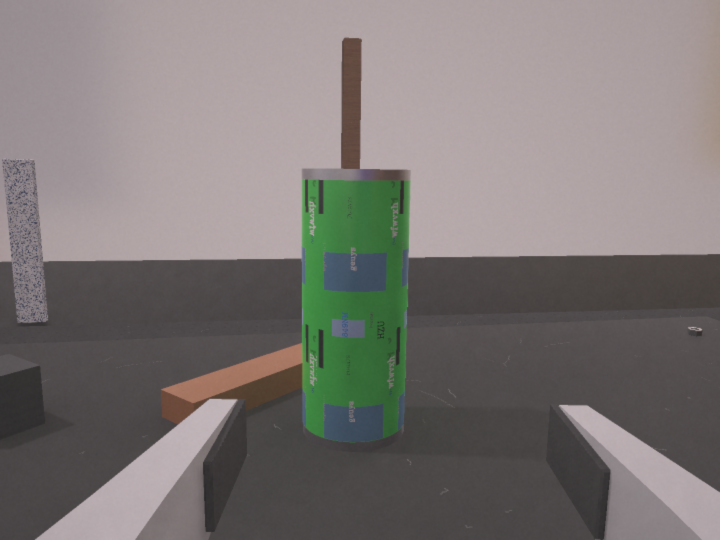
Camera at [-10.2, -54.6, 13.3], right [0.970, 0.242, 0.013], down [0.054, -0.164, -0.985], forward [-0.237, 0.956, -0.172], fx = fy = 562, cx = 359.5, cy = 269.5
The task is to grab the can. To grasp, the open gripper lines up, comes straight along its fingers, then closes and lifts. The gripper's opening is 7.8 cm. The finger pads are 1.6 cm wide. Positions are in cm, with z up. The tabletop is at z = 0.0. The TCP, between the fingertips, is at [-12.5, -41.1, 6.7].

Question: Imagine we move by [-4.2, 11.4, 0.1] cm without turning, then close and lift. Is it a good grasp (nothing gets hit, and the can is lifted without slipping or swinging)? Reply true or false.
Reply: false

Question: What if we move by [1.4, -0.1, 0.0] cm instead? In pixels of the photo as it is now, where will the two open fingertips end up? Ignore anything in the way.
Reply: [294, 435] and [605, 441]

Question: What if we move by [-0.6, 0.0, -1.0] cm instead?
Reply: [227, 460] and [521, 466]

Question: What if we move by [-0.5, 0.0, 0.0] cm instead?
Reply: [230, 423] and [529, 429]

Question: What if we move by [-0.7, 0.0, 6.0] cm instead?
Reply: [214, 193] and [533, 198]

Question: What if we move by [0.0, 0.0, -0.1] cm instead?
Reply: [246, 429] and [547, 434]

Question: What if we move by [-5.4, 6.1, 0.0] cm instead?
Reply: [186, 342] and [388, 345]
